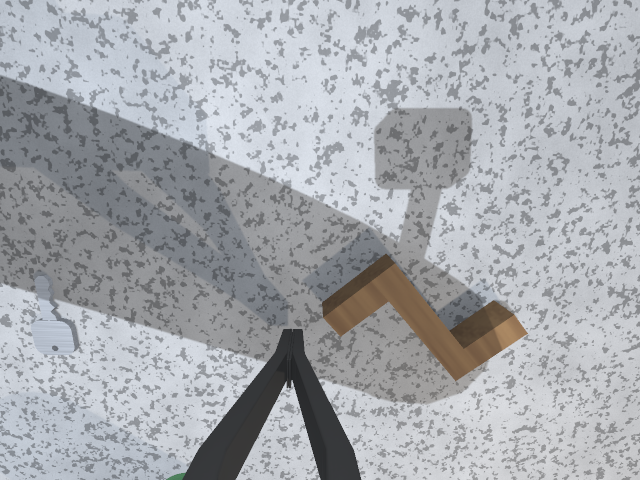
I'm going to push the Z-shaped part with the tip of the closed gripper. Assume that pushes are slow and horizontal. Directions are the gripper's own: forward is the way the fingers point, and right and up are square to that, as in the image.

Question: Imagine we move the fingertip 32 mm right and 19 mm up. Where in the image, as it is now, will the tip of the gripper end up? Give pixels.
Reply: [347, 314]

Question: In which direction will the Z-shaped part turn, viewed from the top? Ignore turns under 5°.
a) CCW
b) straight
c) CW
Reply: c

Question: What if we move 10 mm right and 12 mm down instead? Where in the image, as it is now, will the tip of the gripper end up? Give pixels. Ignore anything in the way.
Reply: [308, 359]

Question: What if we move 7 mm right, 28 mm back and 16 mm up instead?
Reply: [302, 347]
